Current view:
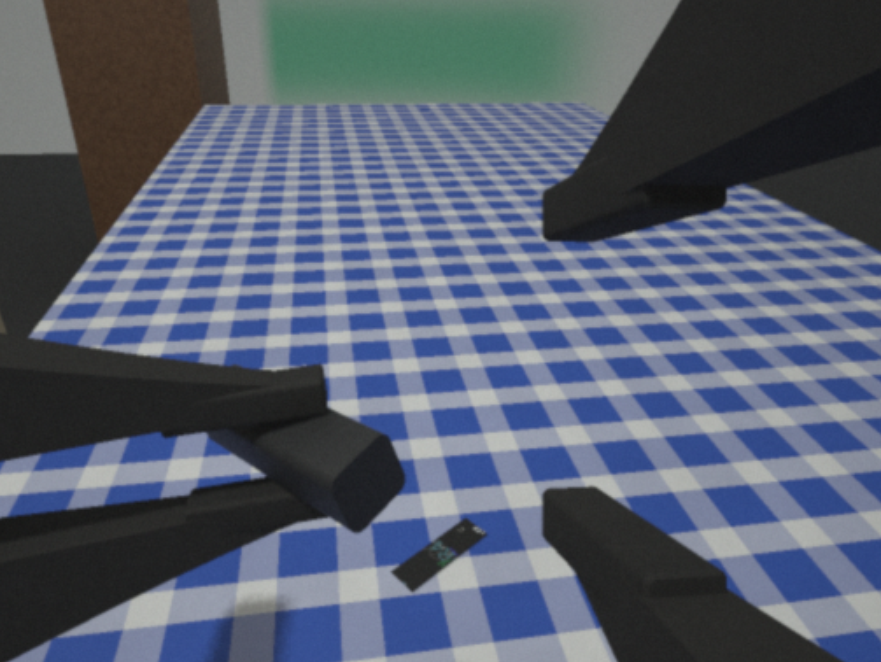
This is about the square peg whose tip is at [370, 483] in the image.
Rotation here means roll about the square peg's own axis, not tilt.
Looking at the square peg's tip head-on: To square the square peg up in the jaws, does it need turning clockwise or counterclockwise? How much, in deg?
clockwise, 15°
